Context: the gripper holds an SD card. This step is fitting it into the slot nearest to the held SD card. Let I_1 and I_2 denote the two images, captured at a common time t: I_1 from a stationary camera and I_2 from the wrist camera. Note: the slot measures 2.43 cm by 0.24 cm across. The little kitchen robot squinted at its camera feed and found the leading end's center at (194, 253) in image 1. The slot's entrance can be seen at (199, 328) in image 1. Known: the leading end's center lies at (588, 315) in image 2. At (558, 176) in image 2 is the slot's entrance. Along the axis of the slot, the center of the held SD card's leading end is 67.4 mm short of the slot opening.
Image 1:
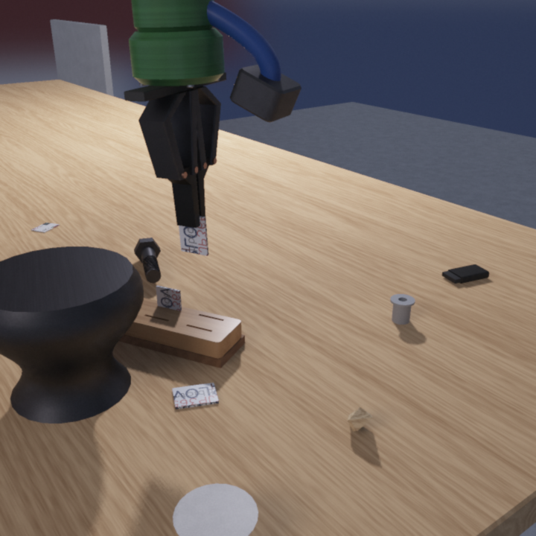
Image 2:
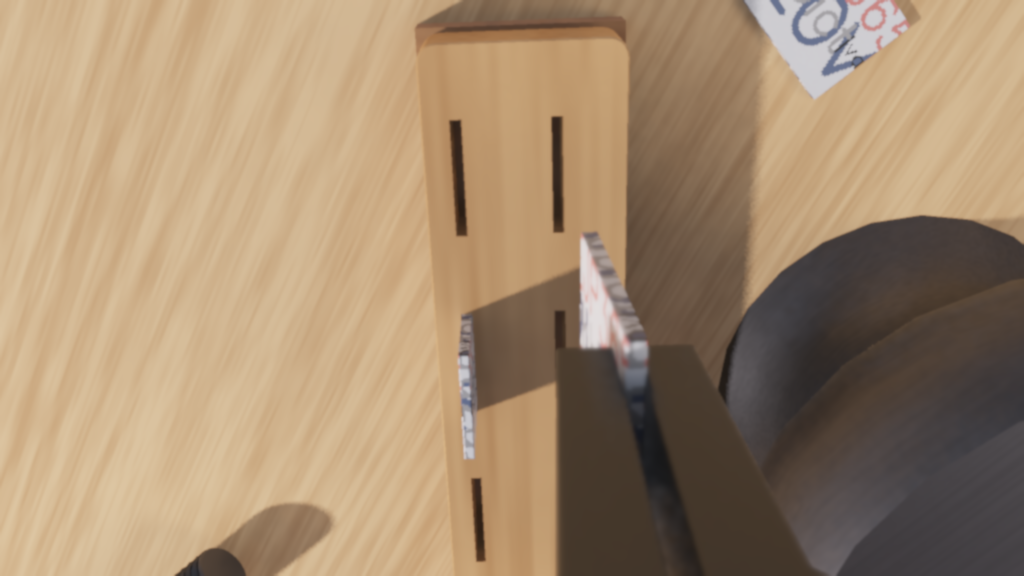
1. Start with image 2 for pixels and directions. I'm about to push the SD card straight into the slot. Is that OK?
Not yet. Swing the SD card's tail end 3° left, pivoting on its leading end. Then push it straight in.
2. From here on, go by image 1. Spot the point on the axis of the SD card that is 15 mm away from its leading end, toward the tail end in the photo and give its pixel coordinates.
(193, 235)
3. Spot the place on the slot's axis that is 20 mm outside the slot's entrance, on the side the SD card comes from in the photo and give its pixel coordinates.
(197, 306)
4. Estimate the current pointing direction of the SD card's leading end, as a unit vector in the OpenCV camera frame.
[0.03, 0.89, 0.46]
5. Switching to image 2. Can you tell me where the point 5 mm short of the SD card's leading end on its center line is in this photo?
(593, 332)
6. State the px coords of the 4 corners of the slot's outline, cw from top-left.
(550, 116), (563, 115), (564, 232), (552, 233)
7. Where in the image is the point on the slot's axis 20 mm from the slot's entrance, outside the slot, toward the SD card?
(564, 206)
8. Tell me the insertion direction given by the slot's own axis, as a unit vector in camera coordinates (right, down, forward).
[-0.01, -0.39, 0.92]
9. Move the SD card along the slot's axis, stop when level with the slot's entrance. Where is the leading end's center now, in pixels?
(558, 176)
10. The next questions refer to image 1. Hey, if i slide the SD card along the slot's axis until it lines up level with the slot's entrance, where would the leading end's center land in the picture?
(199, 328)
